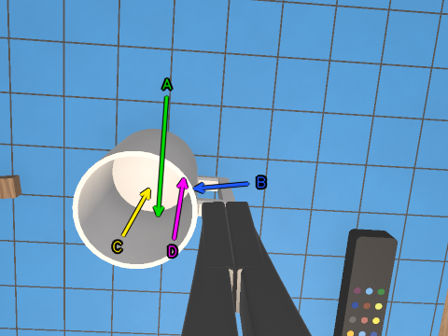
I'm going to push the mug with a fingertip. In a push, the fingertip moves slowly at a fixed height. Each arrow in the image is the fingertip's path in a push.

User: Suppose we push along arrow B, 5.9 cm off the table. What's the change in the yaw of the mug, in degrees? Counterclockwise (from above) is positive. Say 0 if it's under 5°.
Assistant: 0
